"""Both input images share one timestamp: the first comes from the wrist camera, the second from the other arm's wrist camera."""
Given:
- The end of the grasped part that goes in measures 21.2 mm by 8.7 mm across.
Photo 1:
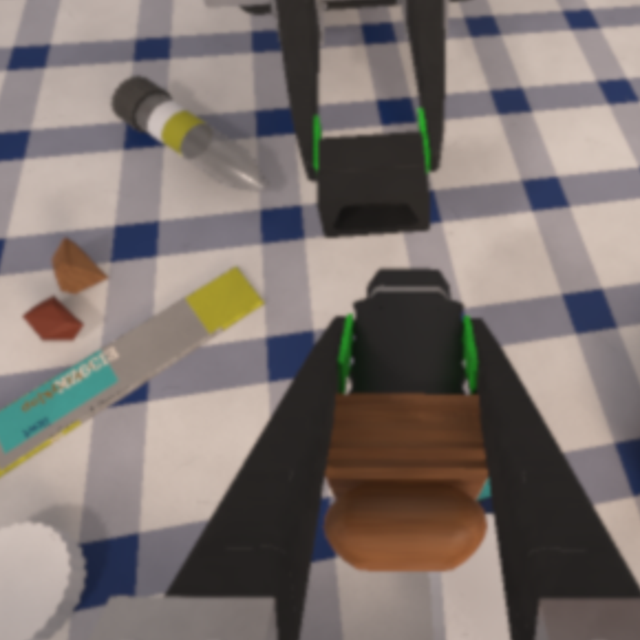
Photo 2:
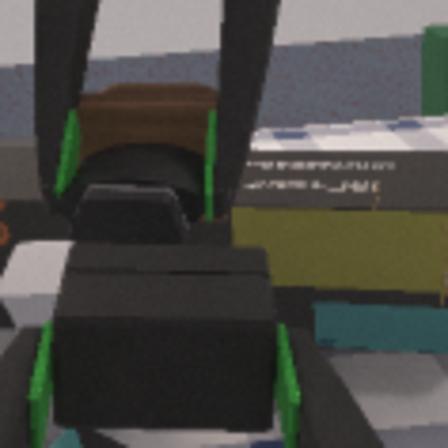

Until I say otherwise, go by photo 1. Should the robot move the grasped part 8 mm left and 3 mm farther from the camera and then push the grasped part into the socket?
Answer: No. Tilt the grasped part's rear end 5° right and 3° closer to the camera, pivoting on its leading end. Twist it 2° counterclockwise, as seen from its rear end. Then make that move, and push it straight in.
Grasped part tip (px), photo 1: (409, 276)
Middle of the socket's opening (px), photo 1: (375, 215)
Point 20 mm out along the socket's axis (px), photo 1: (378, 277)
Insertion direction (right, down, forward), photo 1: [-0.08, -0.77, 0.63]
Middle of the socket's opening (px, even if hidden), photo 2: (166, 296)
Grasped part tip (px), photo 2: (124, 222)
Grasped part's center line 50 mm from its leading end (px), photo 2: (156, 143)
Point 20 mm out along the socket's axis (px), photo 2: (168, 242)
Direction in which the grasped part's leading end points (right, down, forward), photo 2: [-0.10, 0.30, -0.95]
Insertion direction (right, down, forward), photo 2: [-0.02, 0.35, -0.94]
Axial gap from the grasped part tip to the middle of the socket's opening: 22 mm
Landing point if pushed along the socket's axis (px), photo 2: (116, 279)
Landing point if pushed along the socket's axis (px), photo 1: (403, 207)
